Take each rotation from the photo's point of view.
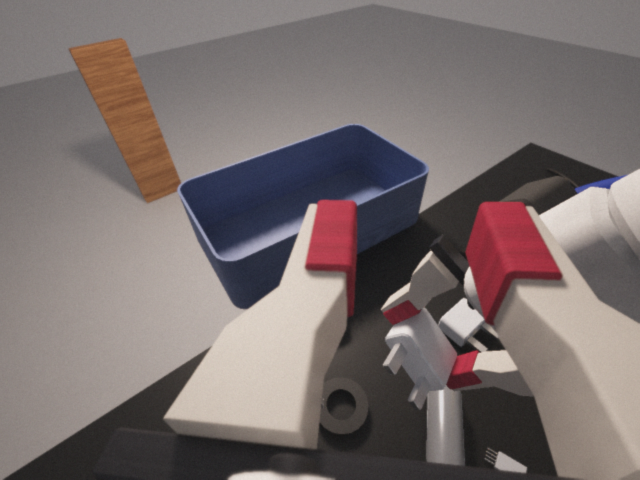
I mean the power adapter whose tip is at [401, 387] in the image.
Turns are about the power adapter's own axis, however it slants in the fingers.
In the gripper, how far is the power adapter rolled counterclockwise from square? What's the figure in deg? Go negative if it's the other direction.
-8.6

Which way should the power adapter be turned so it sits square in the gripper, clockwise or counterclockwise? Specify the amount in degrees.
8.6° counterclockwise
